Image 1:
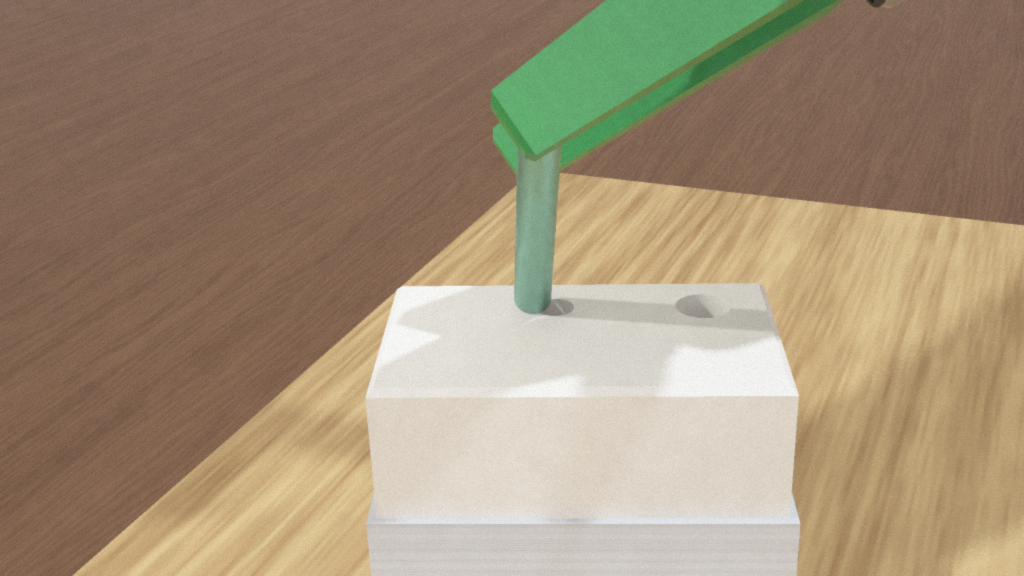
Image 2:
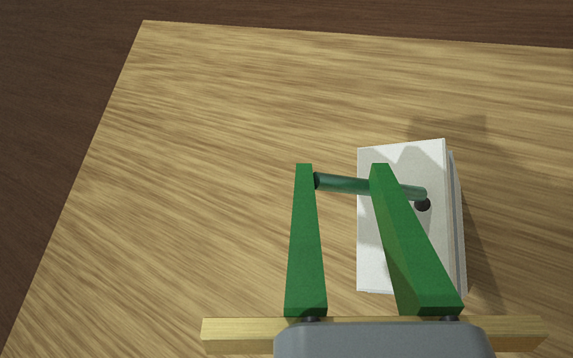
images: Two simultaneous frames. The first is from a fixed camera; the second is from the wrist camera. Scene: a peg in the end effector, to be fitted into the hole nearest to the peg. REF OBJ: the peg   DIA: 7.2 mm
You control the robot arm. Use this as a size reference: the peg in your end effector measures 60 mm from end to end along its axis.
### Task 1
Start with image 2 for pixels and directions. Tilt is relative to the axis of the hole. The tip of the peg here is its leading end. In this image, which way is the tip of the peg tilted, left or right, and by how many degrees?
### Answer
Right, 32 degrees
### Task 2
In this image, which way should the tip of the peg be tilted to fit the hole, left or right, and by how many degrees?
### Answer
Left, 32 degrees
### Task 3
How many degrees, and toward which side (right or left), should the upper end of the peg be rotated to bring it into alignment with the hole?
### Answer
32° to the right
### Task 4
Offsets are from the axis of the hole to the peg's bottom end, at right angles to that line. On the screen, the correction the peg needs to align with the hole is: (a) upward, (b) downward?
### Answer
(b) downward
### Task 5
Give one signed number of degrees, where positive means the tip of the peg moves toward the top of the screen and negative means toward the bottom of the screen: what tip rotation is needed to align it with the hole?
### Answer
-2
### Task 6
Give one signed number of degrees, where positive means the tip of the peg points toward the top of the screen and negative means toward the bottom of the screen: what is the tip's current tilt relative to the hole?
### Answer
2
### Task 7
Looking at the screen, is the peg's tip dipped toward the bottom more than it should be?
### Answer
No
